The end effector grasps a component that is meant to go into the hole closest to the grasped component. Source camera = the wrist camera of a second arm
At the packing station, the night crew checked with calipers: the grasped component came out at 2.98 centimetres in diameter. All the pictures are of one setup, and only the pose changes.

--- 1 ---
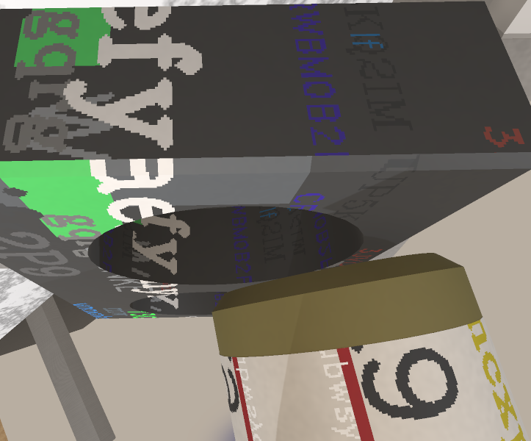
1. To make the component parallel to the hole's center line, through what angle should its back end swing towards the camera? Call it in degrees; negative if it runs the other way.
8
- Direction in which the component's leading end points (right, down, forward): [-0.17, -0.95, 0.27]

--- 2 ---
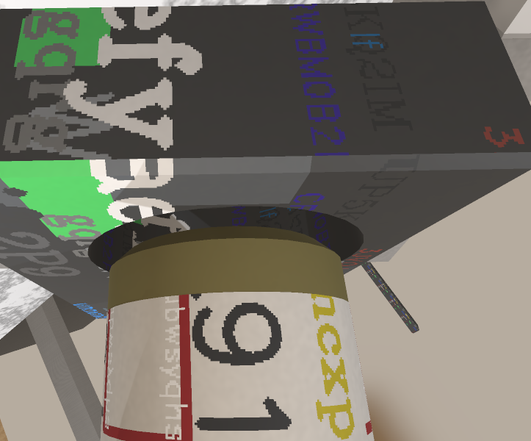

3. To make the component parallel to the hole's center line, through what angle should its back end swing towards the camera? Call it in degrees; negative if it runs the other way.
0
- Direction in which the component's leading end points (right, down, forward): [-0.02, -0.93, 0.36]
